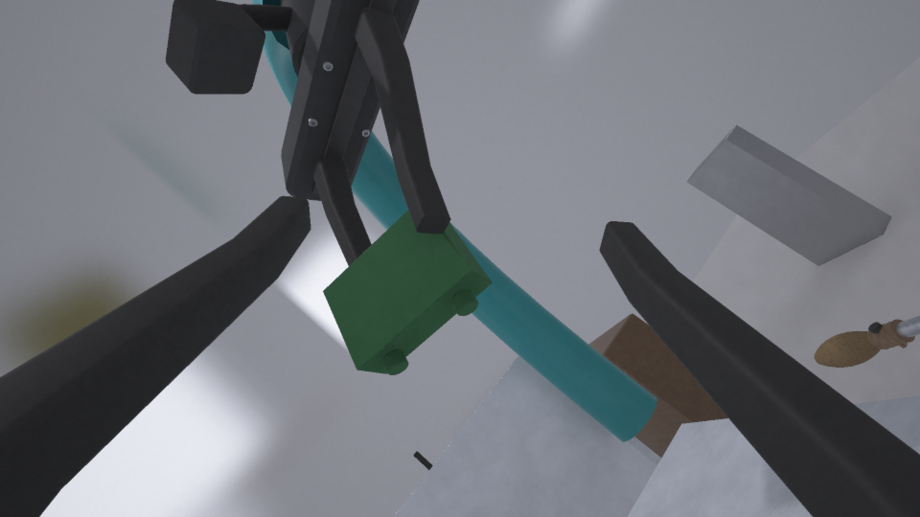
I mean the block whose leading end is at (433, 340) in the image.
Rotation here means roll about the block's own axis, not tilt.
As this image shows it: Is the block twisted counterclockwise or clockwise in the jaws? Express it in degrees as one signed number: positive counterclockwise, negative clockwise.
-30
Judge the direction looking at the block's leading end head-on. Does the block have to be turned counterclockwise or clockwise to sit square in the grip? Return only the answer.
counterclockwise
